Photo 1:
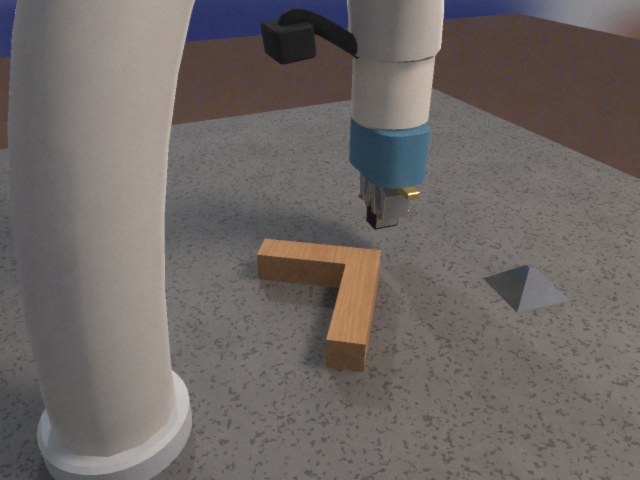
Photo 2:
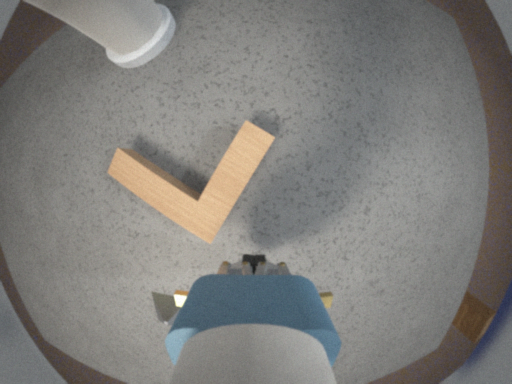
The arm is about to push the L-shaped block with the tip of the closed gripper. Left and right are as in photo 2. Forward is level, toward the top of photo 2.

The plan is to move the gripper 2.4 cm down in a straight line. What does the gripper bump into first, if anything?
Nothing
